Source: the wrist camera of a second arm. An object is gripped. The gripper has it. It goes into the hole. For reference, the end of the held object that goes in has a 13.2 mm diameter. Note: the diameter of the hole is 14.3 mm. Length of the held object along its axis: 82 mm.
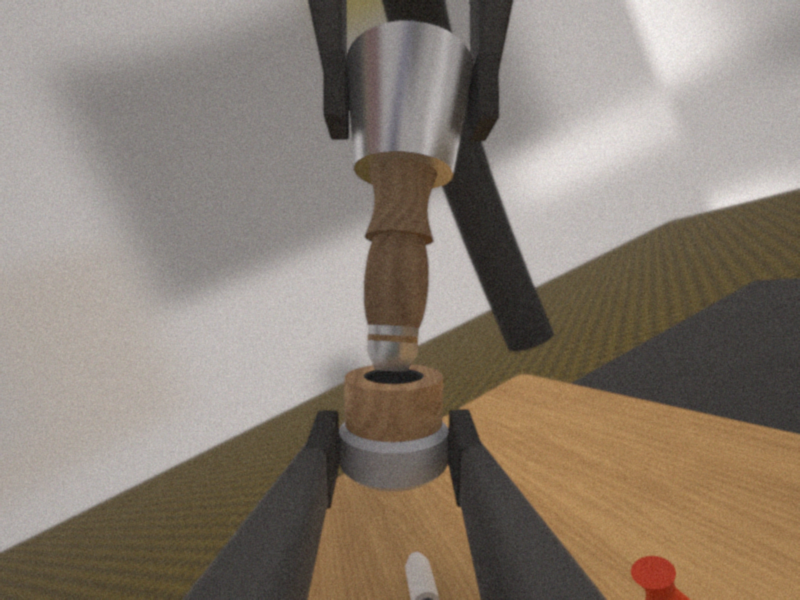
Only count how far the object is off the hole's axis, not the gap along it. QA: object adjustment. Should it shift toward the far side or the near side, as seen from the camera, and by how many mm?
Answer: Near side, 1.4 mm

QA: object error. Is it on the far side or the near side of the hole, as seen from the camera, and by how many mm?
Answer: Far side, 1.4 mm

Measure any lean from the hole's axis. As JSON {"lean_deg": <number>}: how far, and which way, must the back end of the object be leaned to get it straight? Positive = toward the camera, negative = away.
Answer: {"lean_deg": 11}

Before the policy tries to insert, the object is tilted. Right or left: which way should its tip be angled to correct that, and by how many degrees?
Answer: Right, 4 degrees

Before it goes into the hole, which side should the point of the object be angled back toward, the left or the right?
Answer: It should be angled back toward the right.

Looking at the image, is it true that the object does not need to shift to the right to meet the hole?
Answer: No

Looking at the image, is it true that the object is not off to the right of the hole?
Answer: Yes

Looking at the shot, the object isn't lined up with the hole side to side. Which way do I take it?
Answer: Right
